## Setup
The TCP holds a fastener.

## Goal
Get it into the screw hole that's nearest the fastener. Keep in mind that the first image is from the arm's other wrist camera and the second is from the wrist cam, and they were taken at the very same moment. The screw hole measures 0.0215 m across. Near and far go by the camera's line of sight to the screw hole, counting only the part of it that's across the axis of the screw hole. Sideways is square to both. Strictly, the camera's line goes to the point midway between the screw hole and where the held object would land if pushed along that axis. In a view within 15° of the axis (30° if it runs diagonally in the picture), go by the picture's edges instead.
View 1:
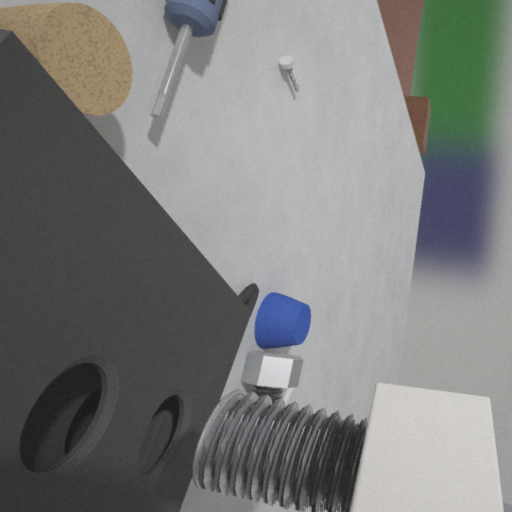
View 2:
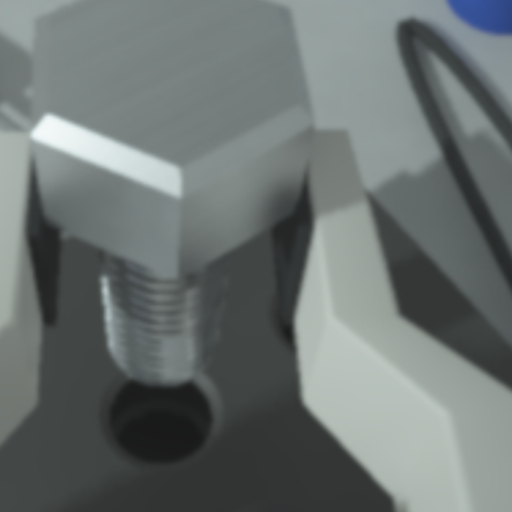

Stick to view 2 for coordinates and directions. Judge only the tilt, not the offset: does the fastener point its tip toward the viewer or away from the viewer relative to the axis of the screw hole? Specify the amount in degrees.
away, 3°

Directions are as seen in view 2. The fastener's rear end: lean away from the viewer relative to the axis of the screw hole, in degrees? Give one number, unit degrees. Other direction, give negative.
-3

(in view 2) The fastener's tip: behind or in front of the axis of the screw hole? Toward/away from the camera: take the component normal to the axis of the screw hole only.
behind

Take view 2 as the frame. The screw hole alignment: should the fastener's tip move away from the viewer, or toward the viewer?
toward

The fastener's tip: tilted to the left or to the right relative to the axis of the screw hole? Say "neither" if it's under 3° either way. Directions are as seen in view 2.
neither

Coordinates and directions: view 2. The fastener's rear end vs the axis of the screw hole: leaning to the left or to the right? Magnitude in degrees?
0°
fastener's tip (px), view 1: [218, 436]
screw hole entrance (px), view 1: [75, 416]
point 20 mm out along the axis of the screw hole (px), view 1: [168, 431]
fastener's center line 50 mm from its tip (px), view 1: [450, 489]
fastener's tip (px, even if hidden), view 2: [162, 337]
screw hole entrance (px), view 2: [161, 413]
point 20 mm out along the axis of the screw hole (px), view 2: [161, 368]
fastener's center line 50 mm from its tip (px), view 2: [166, 169]
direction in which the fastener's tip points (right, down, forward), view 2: [0.01, 0.55, 0.83]
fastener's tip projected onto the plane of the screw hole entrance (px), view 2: [161, 409]
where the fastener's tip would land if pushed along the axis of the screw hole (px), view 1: [78, 413]

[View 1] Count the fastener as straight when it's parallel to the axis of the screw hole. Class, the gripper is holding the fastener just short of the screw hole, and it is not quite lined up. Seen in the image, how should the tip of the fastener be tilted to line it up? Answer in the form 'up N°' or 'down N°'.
down 3°

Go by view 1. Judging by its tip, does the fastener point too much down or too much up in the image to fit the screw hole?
up
